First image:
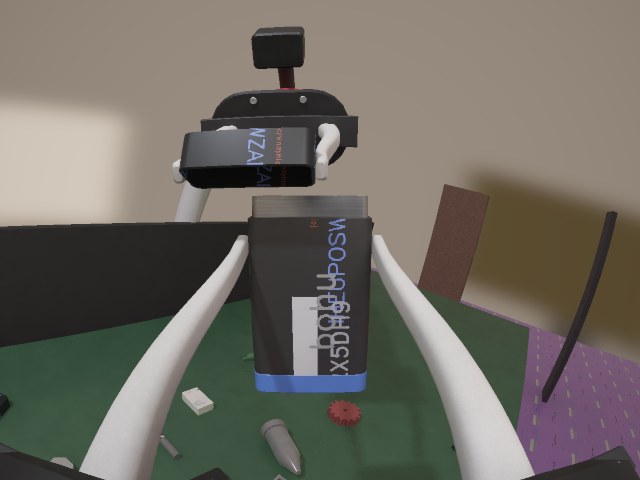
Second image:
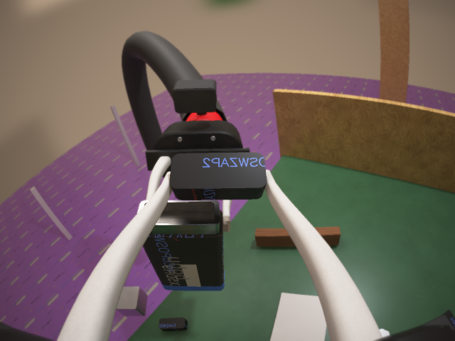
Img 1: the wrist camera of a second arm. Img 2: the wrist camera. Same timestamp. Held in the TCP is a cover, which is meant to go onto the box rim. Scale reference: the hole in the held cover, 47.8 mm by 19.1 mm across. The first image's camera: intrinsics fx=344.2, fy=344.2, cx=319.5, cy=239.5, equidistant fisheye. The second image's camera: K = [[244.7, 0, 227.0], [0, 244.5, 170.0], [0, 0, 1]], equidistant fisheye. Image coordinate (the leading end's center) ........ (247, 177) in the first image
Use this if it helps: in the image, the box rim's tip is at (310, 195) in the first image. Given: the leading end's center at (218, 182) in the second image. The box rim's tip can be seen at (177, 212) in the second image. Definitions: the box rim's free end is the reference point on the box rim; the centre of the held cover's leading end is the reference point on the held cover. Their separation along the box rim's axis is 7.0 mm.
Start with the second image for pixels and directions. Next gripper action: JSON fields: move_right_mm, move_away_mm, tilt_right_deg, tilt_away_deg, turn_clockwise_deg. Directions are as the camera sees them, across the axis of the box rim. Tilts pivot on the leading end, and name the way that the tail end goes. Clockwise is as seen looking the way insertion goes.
{"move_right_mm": -25.1, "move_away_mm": -12.7, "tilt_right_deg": 3, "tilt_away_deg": 20, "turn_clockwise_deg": 0}

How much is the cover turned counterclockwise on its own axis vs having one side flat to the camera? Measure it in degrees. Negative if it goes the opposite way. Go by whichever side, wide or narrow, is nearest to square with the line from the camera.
-2

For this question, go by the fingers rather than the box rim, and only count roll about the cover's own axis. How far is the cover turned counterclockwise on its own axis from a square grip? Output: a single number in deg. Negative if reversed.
0
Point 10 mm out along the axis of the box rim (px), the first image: (310, 171)
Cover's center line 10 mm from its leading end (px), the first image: (249, 153)
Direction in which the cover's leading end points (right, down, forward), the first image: [0.00, 0.98, -0.21]
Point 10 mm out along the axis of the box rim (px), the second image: (174, 200)
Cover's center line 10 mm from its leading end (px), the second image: (218, 174)
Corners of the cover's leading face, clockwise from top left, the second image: (176, 167), (260, 166), (263, 199), (173, 200)
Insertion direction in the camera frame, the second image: [0.00, 0.77, 0.64]
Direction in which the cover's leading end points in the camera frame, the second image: [-0.01, 0.51, 0.86]
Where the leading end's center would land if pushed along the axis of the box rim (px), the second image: (218, 191)
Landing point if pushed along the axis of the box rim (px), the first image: (247, 196)

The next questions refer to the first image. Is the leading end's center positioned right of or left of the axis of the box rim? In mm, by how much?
25 mm left

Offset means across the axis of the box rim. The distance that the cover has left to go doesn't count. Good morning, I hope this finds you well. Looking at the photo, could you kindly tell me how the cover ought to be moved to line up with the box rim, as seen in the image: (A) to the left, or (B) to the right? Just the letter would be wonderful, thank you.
B
